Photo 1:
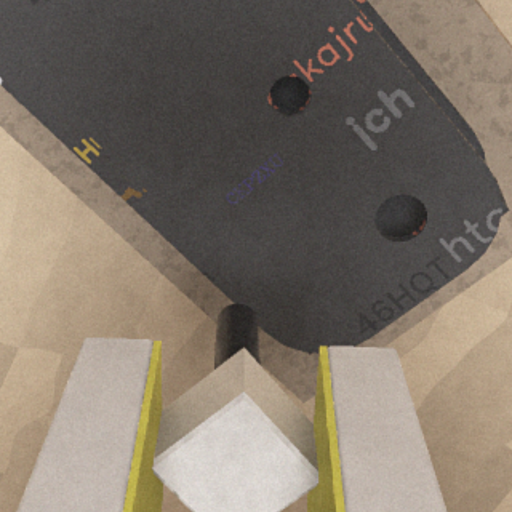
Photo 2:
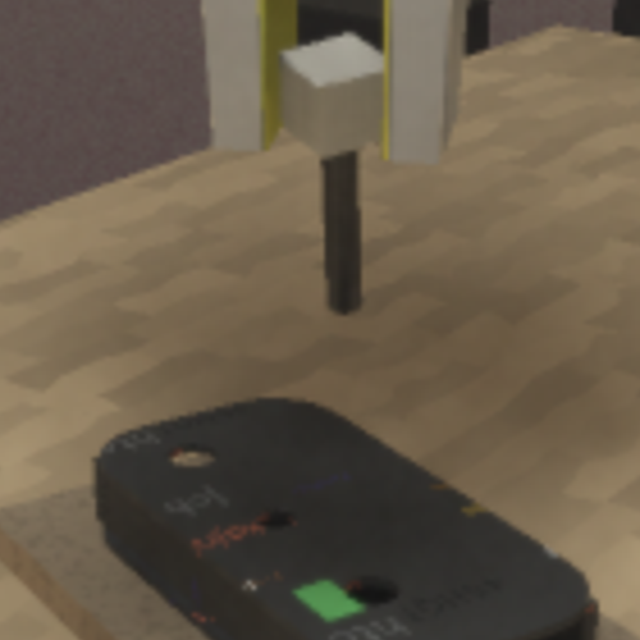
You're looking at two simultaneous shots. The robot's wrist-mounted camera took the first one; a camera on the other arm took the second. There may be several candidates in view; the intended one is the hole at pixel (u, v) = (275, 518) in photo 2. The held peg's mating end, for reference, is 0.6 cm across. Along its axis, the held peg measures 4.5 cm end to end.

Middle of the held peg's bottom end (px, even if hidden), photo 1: [237, 321]
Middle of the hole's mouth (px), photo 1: [289, 96]
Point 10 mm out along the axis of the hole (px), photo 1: [291, 121]
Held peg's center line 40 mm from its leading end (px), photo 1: [236, 454]
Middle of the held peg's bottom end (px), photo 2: [344, 307]
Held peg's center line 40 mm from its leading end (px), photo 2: [337, 85]
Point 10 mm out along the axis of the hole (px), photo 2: [275, 463]
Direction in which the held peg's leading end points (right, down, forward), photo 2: [0.03, 0.77, 0.63]
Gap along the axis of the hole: 29.2 mm
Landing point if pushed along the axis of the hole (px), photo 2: [342, 463]
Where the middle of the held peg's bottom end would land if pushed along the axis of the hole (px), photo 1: [240, 226]

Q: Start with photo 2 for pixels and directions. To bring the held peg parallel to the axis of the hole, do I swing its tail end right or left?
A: Right

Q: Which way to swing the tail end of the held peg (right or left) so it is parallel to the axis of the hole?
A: Right

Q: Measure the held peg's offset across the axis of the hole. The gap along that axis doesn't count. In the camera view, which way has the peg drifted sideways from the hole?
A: To the right

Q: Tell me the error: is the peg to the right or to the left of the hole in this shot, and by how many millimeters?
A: To the right, 11.3 millimeters

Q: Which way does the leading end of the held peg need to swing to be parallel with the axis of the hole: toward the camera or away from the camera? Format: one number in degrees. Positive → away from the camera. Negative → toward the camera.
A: -10.8

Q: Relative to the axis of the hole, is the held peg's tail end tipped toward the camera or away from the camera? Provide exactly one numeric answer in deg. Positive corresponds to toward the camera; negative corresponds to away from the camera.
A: 10.8

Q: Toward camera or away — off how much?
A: 20.8 mm away from the camera.

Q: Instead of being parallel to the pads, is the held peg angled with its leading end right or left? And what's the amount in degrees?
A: Right, 0.7 degrees
